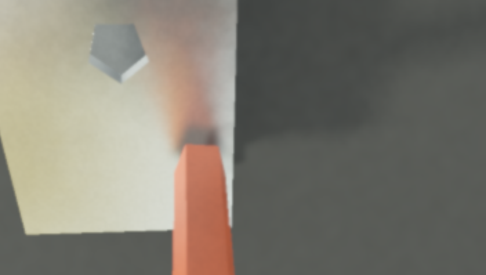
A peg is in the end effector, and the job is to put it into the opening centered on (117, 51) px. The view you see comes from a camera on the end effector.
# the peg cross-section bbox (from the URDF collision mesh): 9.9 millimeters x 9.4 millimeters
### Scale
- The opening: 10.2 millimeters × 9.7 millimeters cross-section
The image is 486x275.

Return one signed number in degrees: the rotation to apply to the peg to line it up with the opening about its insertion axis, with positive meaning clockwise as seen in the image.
-4
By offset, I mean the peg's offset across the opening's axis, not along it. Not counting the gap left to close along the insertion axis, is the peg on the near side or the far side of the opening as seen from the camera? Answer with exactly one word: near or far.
far
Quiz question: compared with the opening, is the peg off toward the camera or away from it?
Away from it
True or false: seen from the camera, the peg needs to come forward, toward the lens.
True
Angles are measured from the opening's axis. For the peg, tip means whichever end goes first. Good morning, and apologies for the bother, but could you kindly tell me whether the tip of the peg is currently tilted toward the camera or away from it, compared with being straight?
Toward
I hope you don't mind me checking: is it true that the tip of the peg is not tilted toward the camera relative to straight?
No
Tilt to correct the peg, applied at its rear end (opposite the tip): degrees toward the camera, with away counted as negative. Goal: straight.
3°
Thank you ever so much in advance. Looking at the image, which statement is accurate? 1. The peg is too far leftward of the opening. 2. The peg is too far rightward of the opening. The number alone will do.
2
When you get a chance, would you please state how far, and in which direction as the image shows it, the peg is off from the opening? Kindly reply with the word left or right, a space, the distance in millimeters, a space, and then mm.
right 14.5 mm
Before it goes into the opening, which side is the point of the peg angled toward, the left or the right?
It's angled toward the right.
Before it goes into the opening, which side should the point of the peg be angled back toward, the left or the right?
It should be angled back toward the left.
